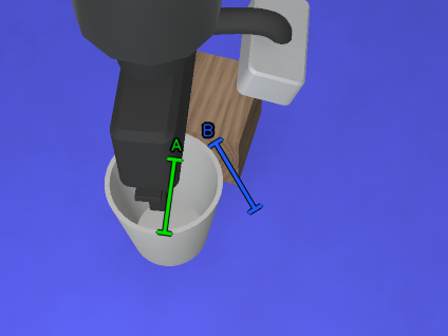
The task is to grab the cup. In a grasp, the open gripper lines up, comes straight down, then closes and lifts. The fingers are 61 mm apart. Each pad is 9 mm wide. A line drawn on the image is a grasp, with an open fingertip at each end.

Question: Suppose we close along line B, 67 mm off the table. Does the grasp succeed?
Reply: No.
